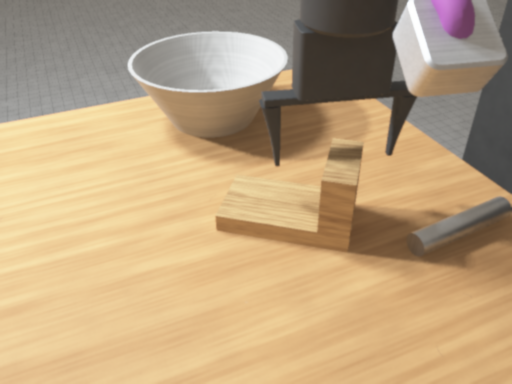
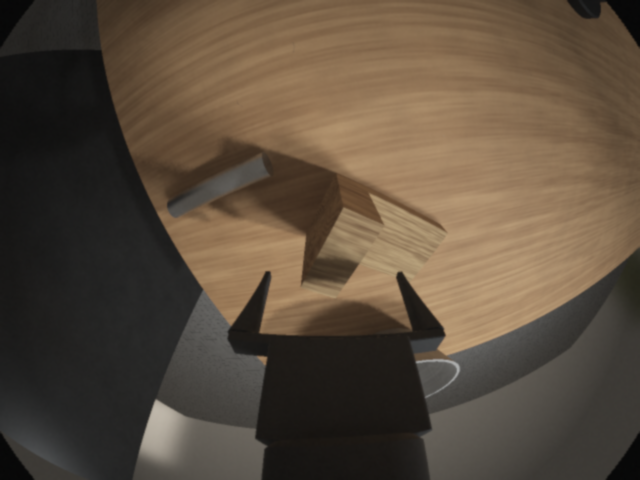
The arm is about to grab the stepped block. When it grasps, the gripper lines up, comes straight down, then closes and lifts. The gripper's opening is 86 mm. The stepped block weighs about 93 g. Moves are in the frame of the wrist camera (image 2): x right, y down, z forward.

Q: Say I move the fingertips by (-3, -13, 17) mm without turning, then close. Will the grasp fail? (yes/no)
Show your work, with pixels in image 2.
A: Open fingertips: (271, 253) and (385, 254)
Their height above the table: 25 mm
Way in: clear.
The fingers overlap it by 37 mm from their tips.
Width at the pads: 26 mm
Once gripped, the pads press on it about 10° from head-on.
Weight: about 93 g
Center of mass: (363, 234), 34 mm horizontally from the middle of where it's gripped
The pads can hold that.
Answer: no

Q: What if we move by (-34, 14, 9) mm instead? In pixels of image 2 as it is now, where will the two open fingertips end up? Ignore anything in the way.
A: (230, 289) and (346, 292)

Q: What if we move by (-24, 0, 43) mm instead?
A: (254, 266) and (353, 268)

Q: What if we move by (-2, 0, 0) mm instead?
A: (268, 274) and (394, 274)
